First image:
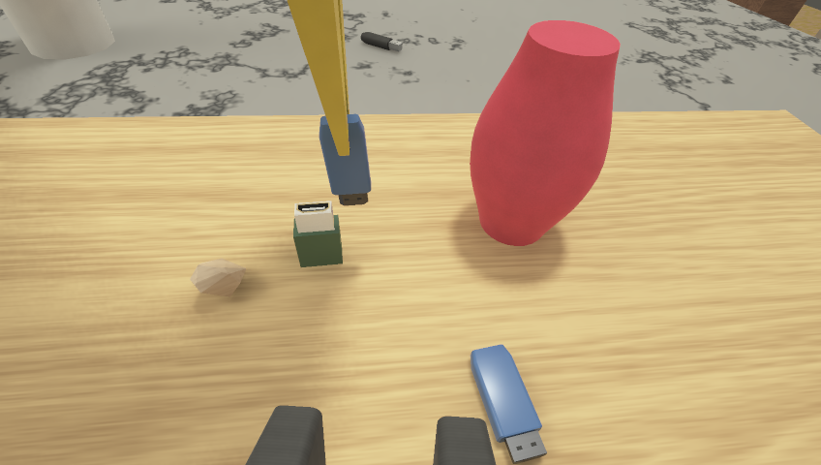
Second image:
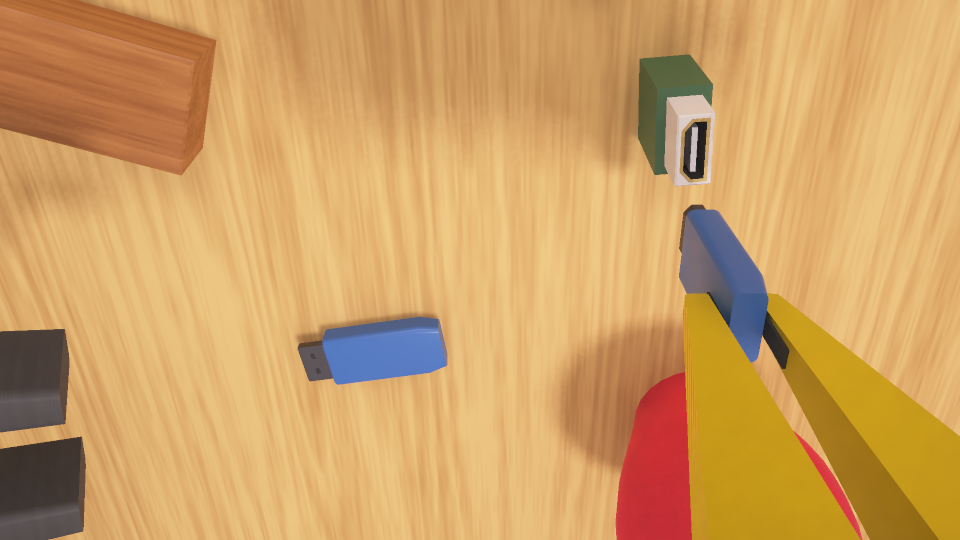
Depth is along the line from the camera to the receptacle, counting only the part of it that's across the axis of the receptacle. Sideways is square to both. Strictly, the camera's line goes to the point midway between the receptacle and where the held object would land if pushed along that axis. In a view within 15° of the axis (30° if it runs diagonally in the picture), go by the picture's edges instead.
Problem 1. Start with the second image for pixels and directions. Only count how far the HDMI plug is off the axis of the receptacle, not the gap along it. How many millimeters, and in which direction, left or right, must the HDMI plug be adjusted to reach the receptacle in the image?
9.5 mm, right
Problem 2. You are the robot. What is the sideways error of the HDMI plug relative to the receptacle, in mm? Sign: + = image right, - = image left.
-9.5 mm
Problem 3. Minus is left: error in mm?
-9.5 mm
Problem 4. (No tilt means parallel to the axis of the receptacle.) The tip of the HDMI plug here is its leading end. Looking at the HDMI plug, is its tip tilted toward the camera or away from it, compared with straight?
away
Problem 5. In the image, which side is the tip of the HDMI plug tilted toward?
Left
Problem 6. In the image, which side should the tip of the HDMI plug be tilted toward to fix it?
Right
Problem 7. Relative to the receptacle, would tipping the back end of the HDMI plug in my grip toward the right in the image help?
No
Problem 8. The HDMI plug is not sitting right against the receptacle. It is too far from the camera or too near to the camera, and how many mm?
Too far from the camera, by 17.9 mm.
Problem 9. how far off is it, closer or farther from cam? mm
farther, 17.9 mm
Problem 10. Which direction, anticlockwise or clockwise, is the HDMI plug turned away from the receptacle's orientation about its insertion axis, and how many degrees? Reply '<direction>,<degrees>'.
clockwise,5
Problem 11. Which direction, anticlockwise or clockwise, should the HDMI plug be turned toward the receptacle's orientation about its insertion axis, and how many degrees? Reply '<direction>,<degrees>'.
anticlockwise,5
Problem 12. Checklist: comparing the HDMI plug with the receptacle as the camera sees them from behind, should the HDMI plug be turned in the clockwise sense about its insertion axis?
No
